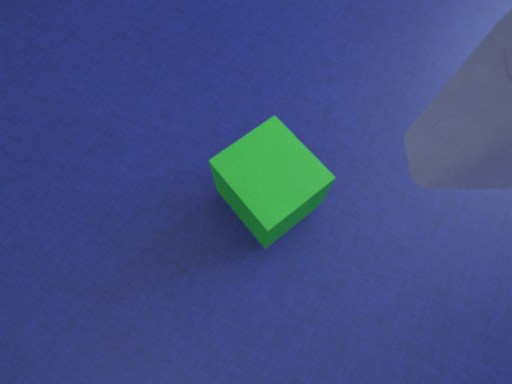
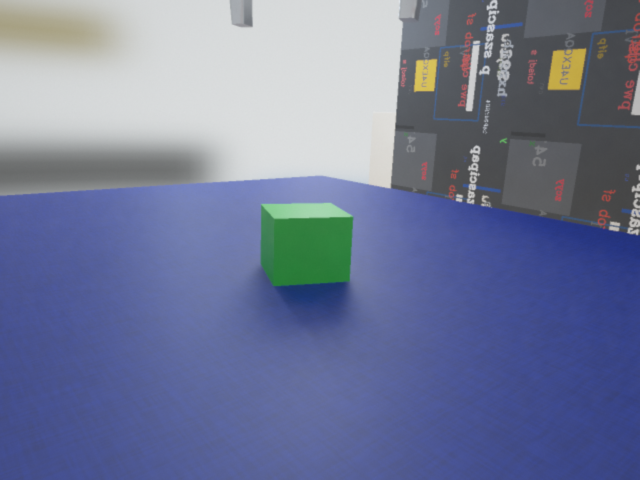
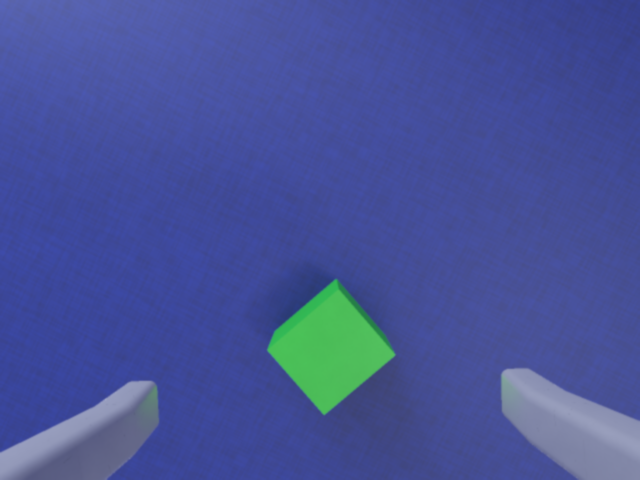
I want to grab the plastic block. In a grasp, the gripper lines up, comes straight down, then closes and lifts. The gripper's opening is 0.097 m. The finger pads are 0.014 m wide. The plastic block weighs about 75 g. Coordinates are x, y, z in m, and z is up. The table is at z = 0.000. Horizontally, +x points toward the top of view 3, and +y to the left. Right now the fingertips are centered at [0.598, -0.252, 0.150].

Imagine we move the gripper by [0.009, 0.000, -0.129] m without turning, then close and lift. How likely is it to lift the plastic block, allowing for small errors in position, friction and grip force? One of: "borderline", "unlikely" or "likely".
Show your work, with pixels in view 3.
Open fingertips: [236, 297] and [416, 291]
Their height above the table: 0.021 m
Way in: clear.
The fingers overlap it by 0.019 m from their tips.
They meet a corner or a slope.
That's too steep for friction to hold.
Answer: unlikely

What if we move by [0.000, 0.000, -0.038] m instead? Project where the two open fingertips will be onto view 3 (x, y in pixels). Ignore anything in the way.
[192, 364] and [463, 355]

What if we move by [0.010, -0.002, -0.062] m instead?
[211, 321] and [452, 312]
